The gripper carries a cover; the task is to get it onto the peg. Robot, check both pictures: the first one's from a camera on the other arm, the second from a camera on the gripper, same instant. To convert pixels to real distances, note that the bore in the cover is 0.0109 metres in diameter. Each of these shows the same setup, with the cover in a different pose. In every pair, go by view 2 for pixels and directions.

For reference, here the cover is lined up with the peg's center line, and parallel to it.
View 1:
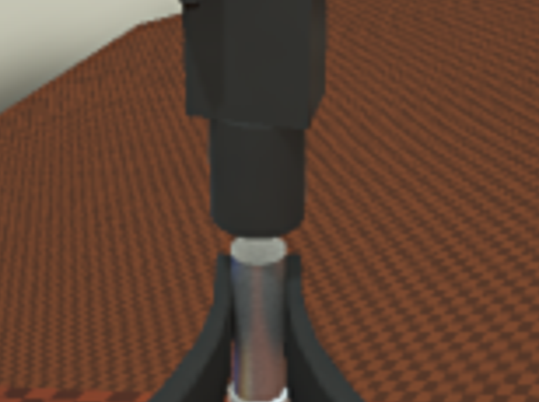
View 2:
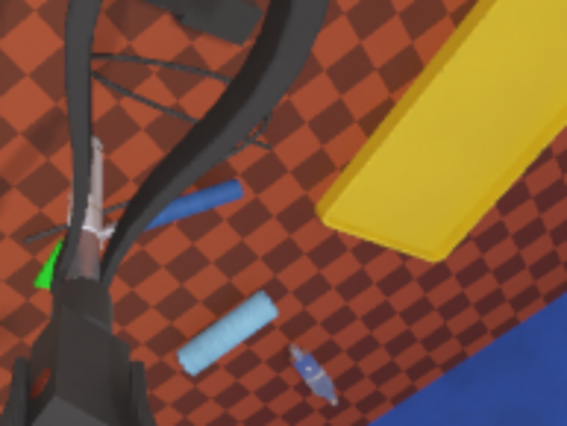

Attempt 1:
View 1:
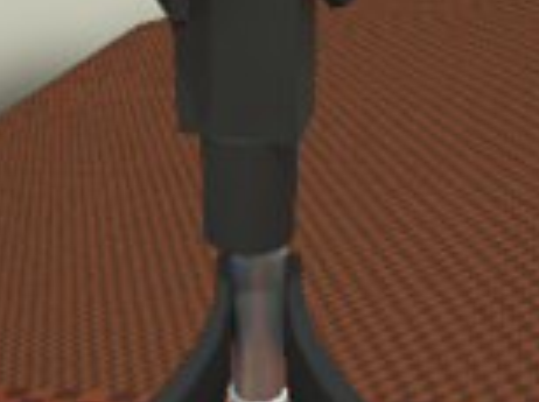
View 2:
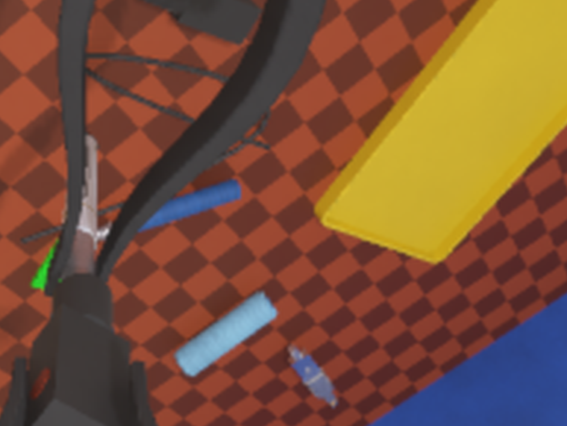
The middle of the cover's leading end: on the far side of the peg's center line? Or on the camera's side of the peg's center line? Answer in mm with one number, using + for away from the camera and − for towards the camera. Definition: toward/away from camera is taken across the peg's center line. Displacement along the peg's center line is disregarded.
-0.2

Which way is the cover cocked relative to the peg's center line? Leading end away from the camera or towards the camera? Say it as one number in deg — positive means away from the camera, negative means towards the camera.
-2

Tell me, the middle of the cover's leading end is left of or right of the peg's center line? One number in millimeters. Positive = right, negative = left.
+1.7

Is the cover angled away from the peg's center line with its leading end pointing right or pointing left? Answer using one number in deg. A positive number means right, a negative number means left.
0
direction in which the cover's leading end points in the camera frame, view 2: [0.01, -0.43, 0.90]

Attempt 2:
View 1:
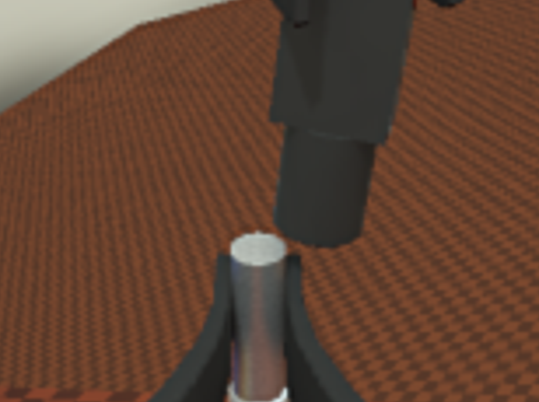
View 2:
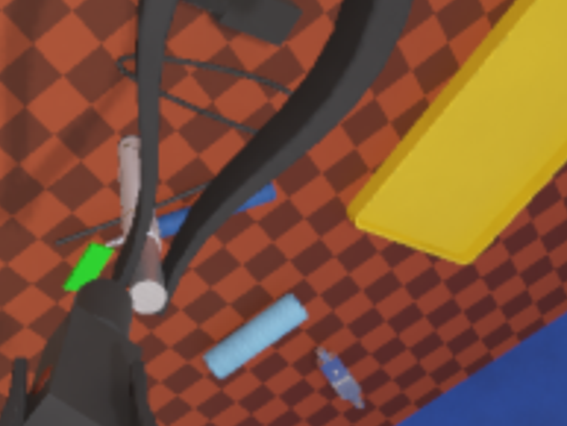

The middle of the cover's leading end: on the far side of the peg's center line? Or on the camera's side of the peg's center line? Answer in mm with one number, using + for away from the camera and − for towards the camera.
+0.6

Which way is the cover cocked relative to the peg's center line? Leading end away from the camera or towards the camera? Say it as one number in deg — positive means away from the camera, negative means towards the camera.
+1

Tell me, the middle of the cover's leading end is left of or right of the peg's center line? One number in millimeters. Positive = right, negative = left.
-12.1

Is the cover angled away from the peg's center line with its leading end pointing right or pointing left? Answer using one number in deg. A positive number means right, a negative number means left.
+7
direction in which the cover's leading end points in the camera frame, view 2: [0.12, -0.40, 0.91]

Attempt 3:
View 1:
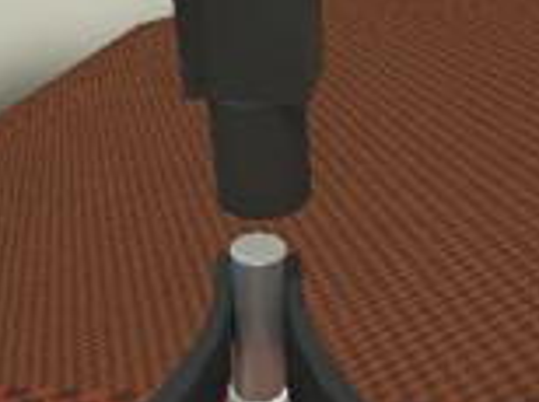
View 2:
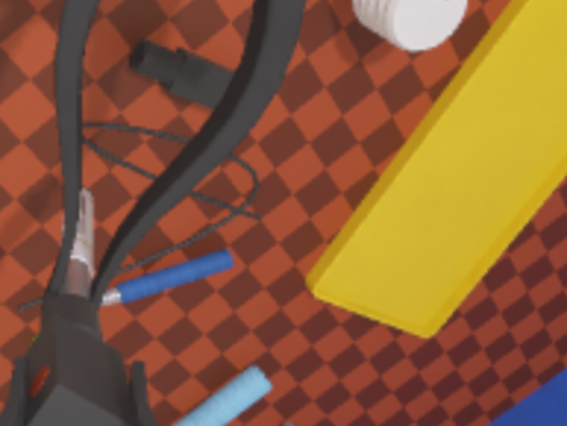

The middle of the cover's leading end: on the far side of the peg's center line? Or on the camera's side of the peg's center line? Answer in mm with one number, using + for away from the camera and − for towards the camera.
-1.3

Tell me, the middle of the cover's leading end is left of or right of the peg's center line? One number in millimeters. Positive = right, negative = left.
-0.8

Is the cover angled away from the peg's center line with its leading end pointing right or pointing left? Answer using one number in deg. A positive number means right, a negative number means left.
-4
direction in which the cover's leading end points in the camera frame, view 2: [-0.06, -0.29, 0.95]

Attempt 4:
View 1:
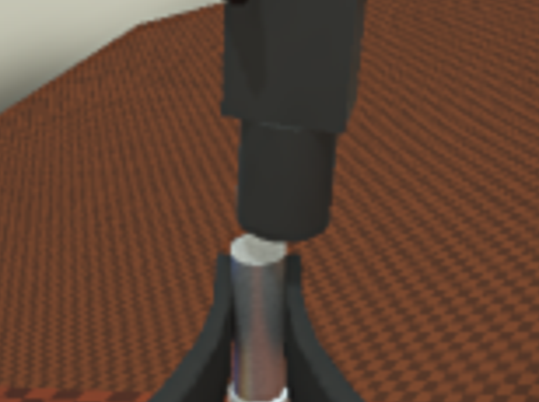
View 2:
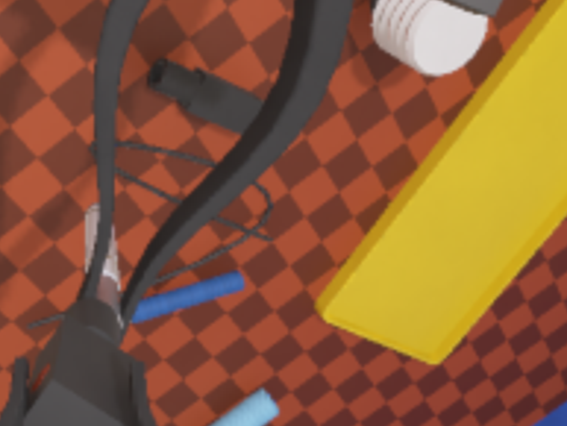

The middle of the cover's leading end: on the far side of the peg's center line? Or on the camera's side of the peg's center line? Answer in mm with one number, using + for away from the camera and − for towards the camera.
-2.3

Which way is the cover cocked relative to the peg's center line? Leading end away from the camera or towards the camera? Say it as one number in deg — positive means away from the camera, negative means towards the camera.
0

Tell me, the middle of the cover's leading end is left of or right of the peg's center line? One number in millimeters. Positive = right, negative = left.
-3.8

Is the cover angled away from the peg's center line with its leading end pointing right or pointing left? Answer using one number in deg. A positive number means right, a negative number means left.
+3
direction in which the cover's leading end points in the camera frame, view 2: [0.05, -0.26, 0.96]
